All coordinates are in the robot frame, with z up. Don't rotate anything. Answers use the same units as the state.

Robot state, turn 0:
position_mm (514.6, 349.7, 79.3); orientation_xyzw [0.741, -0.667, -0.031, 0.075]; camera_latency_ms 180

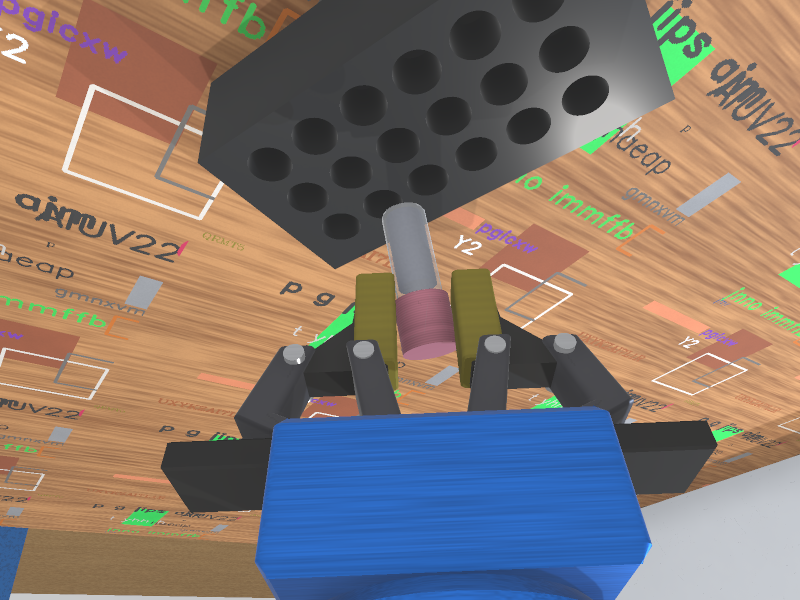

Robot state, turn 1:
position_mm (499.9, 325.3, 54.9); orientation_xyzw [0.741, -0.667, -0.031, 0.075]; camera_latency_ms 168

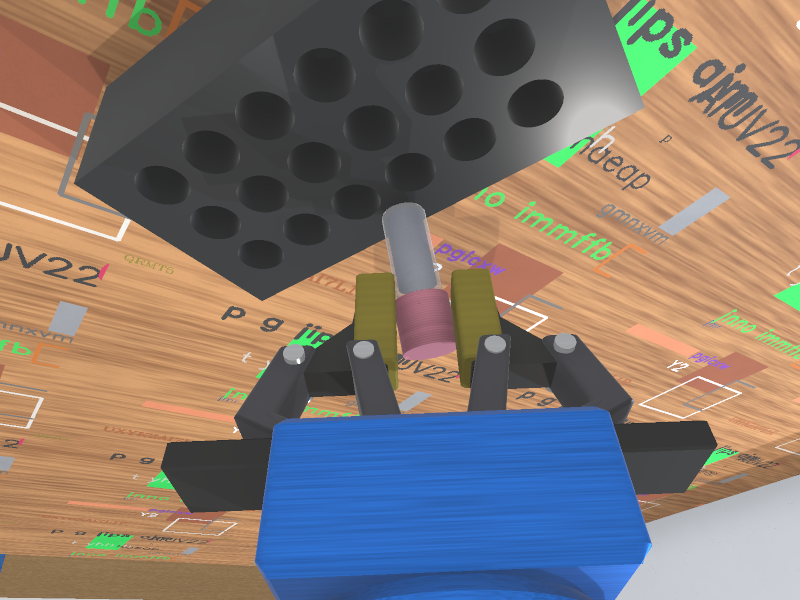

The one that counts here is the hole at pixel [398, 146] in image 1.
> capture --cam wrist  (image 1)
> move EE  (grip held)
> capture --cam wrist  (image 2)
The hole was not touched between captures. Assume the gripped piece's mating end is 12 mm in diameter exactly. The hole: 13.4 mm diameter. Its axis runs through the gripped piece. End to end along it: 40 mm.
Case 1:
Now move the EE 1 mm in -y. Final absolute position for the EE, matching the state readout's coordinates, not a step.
(499.9, 324.3, 54.9)
